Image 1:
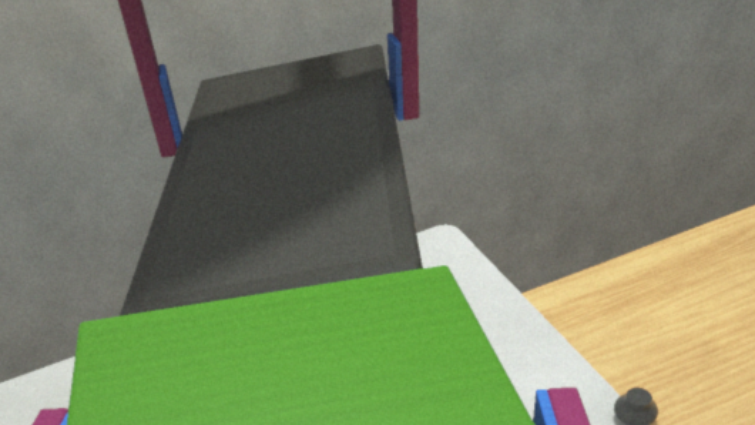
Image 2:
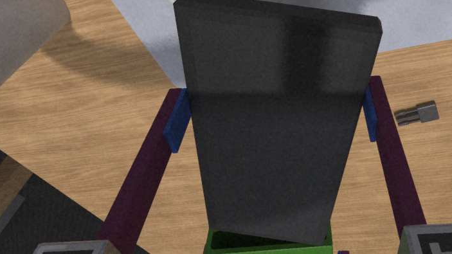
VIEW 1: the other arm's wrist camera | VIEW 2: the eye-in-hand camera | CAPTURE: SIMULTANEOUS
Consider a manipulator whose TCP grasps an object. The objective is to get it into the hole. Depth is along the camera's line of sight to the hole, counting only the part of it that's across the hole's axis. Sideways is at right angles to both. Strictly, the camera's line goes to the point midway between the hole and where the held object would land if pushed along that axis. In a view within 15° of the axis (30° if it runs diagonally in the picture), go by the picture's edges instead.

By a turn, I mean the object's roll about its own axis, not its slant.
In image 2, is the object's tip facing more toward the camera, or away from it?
Away

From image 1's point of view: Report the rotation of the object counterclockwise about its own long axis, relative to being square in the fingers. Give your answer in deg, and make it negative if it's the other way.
6.6

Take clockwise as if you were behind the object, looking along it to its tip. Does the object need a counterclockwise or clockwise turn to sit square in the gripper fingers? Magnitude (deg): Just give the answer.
Counterclockwise, 6.6°

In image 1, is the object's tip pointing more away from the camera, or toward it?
Toward
